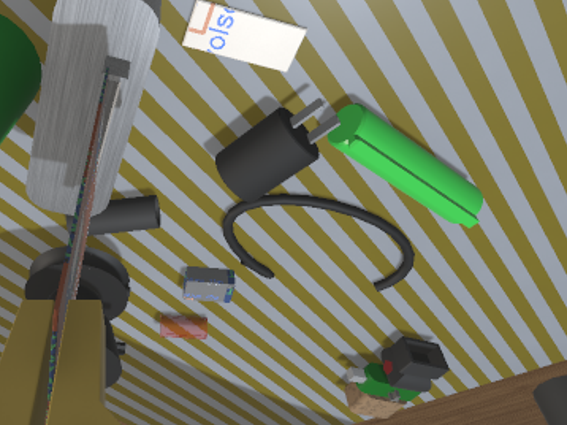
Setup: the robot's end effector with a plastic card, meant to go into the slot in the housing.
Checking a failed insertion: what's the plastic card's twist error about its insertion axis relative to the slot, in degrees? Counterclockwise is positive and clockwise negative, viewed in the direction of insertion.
6.2°
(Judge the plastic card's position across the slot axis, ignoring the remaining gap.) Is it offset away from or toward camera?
Toward
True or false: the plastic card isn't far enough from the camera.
True
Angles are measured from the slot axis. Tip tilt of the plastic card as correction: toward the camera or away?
As correction, the tip should be tilted 1.8° toward the camera.
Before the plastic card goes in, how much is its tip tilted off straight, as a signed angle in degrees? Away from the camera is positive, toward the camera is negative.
+1.8°
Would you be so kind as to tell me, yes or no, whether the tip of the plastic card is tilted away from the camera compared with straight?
Yes
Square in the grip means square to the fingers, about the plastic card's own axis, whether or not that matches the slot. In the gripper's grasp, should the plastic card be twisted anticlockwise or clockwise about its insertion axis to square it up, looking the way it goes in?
Anticlockwise
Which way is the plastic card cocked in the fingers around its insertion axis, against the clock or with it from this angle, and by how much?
With the clock, 10.1°
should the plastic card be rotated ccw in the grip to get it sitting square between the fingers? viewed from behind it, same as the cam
yes
